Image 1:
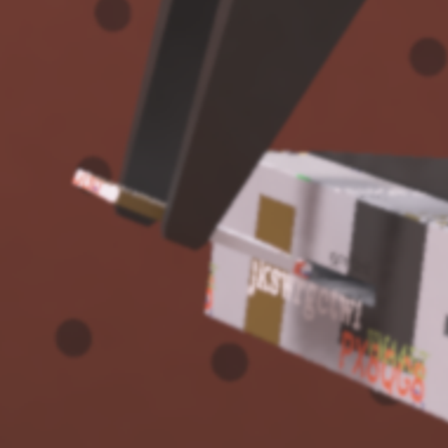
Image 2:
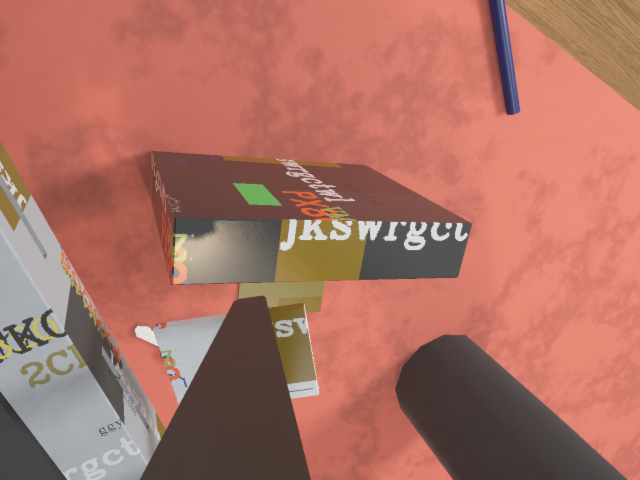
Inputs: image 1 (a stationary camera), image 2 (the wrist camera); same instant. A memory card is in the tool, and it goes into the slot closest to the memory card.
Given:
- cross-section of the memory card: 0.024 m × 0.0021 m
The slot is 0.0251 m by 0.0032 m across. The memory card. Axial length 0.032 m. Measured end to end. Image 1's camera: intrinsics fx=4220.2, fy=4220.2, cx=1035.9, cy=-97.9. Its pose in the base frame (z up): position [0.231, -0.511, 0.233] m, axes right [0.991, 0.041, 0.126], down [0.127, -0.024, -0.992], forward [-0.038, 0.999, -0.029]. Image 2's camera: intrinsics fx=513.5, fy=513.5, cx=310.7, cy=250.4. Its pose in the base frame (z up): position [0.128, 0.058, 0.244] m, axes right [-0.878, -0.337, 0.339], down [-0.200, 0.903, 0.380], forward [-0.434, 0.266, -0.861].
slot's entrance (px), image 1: [339, 282]
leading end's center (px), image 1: [286, 261]
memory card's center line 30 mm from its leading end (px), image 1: [107, 190]
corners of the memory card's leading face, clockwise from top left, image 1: [266, 244], [313, 266], [307, 279], [260, 256]
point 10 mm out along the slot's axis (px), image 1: [280, 280]
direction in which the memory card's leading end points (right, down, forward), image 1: [0.81, 0.39, 0.44]
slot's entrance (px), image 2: [126, 391]
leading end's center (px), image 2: [168, 370]
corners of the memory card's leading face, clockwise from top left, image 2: [154, 324], [182, 407], [181, 414], [152, 329]
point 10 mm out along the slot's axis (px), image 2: [169, 372]
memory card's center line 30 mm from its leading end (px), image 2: [303, 351]
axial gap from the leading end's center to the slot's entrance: 11 mm
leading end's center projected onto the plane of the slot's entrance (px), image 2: [121, 391]
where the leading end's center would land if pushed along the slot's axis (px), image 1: [350, 264]
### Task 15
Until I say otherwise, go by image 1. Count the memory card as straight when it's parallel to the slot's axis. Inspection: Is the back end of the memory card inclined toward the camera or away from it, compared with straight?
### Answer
The back end is inclined 5° away from the camera.
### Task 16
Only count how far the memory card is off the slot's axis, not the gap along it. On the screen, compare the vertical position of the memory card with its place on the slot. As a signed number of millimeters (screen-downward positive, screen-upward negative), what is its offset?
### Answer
-3 mm
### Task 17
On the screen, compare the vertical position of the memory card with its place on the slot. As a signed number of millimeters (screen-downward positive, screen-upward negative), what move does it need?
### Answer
+3 mm
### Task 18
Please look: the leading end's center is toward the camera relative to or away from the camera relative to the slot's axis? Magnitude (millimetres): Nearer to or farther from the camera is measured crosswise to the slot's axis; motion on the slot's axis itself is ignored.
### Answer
toward, 3 mm
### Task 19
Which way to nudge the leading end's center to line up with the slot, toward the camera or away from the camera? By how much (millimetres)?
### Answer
away, 3 mm
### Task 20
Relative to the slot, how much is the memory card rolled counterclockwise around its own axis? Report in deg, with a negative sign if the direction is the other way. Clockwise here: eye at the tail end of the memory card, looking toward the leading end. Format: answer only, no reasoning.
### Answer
0
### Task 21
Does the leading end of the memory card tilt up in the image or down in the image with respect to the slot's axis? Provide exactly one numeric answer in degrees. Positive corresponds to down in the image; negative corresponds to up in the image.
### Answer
18
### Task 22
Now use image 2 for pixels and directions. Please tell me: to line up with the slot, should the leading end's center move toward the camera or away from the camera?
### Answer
away
